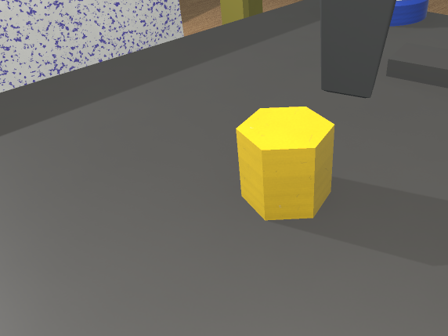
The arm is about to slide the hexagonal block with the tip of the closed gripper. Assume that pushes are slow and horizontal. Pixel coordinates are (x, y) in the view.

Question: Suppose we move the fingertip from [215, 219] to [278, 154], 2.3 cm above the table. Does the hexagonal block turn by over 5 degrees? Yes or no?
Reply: No
